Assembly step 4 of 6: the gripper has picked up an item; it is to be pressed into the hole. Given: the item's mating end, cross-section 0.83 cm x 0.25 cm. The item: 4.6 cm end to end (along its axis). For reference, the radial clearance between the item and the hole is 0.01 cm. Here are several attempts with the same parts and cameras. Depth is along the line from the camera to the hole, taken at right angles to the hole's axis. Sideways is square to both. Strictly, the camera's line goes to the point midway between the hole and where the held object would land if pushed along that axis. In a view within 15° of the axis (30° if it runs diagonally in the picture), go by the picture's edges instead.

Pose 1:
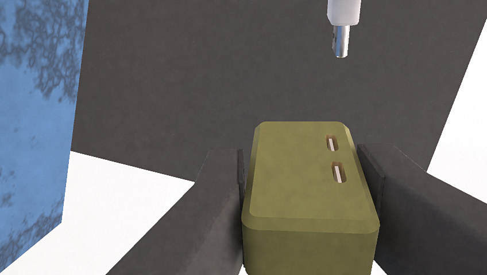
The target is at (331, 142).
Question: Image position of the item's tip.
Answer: (339, 52)
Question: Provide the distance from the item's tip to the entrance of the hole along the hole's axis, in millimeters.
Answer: 23.5

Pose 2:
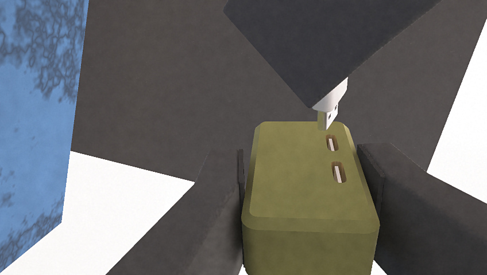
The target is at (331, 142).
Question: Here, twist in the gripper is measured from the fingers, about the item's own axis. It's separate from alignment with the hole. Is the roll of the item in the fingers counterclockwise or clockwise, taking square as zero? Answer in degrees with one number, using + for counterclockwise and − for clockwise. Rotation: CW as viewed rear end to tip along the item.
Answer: 0
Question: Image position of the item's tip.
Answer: (327, 121)
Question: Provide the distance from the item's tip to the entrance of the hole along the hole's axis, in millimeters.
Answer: 6.7

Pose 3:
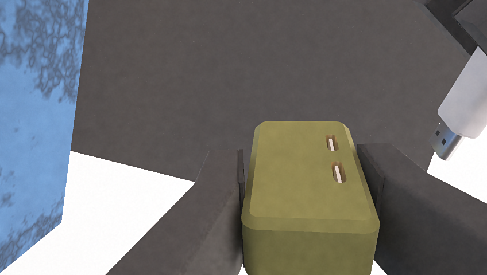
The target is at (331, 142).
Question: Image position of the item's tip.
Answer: (437, 150)
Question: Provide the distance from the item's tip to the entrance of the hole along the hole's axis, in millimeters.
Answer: 3.5

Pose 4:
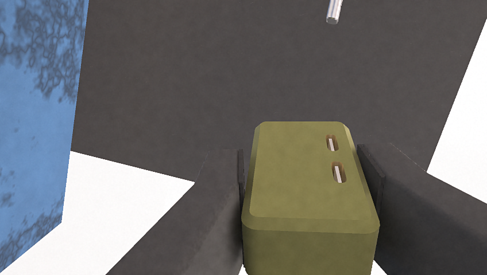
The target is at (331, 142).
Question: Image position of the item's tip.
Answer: (331, 21)
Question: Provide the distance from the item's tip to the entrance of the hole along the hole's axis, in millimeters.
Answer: 29.8

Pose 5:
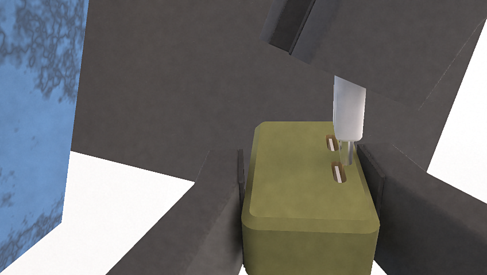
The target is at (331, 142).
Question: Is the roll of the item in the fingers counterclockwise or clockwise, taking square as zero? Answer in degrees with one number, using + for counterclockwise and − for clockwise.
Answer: -22
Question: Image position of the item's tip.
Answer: (345, 156)
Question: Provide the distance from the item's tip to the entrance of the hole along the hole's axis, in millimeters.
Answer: 1.3

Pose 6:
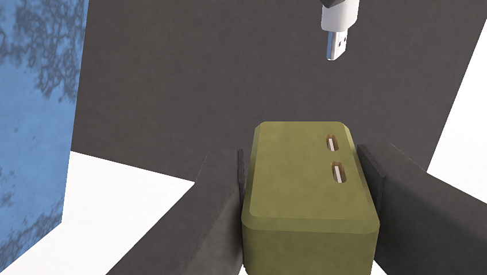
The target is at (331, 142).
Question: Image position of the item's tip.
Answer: (335, 54)
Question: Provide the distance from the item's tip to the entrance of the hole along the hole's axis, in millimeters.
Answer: 21.6
